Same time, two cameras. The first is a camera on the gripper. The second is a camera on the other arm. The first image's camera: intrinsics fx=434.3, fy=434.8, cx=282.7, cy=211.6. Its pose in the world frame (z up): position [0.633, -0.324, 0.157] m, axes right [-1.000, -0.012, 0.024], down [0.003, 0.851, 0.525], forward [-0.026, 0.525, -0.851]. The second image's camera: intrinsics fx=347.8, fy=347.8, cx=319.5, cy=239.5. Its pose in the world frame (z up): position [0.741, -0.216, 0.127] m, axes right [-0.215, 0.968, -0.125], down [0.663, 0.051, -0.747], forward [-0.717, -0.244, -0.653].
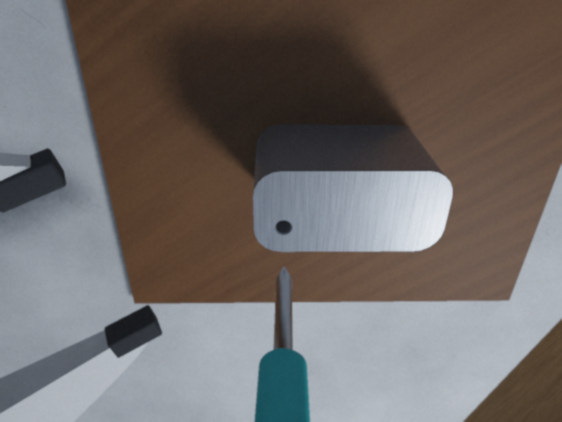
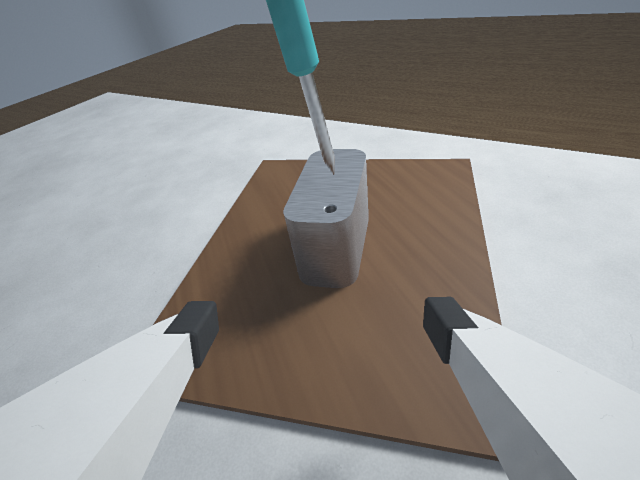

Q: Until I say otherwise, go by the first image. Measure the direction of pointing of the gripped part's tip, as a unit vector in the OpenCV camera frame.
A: [0.01, -0.41, 0.91]
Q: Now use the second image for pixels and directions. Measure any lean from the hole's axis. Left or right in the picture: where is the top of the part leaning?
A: Left
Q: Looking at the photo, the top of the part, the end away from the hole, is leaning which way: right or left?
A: left
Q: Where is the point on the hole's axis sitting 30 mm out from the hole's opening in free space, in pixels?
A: (321, 140)
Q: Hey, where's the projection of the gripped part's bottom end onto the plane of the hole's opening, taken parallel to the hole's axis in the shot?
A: (337, 209)
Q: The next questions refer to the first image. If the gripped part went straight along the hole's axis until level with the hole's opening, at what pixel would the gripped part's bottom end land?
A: (282, 235)
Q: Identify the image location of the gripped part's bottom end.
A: (284, 267)
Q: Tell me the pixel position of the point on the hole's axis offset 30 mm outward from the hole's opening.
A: (286, 292)
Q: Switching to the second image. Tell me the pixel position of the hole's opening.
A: (330, 208)
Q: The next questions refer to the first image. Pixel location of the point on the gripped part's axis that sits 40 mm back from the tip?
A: (282, 369)
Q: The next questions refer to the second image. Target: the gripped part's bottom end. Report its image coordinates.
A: (333, 174)
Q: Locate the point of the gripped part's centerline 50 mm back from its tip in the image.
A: (292, 26)
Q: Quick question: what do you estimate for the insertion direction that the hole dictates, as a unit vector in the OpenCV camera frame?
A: [0.13, 0.75, 0.65]
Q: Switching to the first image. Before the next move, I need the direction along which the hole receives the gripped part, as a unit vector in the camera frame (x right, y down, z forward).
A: [-0.02, -0.53, 0.85]
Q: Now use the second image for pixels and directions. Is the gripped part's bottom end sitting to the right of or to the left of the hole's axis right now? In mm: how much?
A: right, 2.9 mm
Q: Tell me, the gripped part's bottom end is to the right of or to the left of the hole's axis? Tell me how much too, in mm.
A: right, 2.9 mm
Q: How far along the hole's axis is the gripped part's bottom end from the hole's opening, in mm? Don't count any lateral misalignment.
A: 16.3 mm
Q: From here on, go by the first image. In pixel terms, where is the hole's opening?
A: (283, 227)
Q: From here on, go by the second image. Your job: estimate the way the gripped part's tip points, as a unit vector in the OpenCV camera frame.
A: [0.26, 0.72, 0.64]
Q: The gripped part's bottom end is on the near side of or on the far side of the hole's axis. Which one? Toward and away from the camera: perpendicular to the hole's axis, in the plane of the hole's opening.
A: near side
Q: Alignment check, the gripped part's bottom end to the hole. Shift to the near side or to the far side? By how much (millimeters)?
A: far side, 0.9 mm
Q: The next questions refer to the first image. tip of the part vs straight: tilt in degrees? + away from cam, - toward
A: +8°
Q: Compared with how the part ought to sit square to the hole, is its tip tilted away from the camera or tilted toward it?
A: Away from the camera
